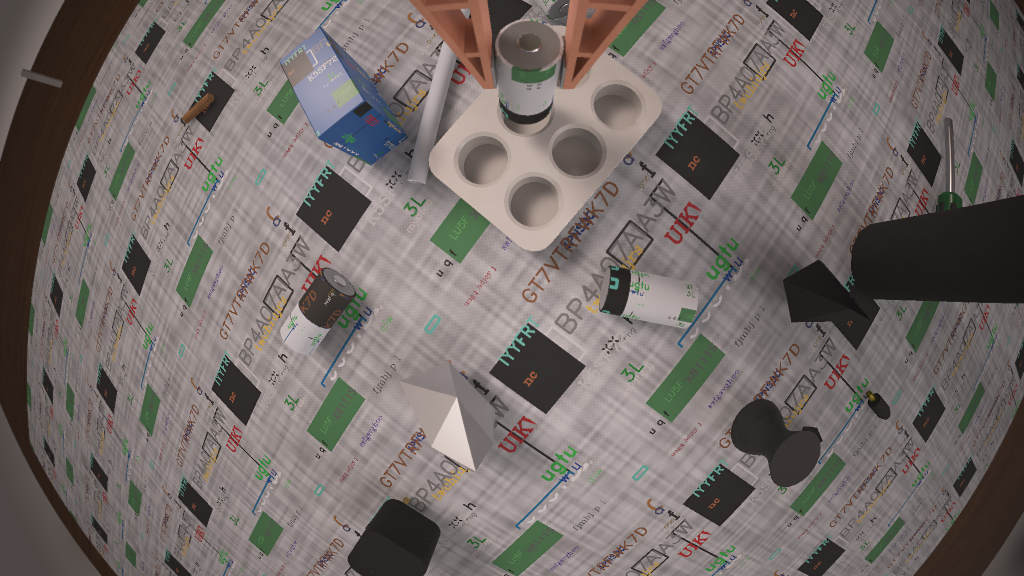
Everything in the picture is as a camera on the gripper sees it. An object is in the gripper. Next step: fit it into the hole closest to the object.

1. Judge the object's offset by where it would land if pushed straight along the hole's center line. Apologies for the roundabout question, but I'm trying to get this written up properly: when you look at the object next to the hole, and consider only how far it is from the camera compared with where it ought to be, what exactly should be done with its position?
Move it farther from the camera

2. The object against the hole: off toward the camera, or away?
toward the camera

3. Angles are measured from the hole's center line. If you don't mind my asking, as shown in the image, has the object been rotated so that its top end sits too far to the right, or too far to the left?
Its top end sits 5° too far to the right.

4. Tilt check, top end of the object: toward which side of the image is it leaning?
Right

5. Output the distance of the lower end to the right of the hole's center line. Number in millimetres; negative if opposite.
+0.6

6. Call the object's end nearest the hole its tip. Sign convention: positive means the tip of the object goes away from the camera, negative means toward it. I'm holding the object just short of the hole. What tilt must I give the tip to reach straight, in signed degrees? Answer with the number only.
5

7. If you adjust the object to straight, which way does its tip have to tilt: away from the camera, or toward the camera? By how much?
Away from the camera, 5 degrees

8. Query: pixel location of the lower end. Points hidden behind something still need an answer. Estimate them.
(525,101)

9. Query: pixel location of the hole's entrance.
(525,110)

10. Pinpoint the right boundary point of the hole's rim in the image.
(550,107)

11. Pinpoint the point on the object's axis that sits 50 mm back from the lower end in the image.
(529,43)

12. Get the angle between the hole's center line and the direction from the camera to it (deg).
21°

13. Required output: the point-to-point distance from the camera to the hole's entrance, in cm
22.4 cm

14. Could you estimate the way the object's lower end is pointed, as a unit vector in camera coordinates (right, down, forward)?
[-0.03, 0.02, 1.00]

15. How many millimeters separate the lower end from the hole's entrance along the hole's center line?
19.3 mm

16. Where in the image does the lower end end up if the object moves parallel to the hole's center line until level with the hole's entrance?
(527,114)
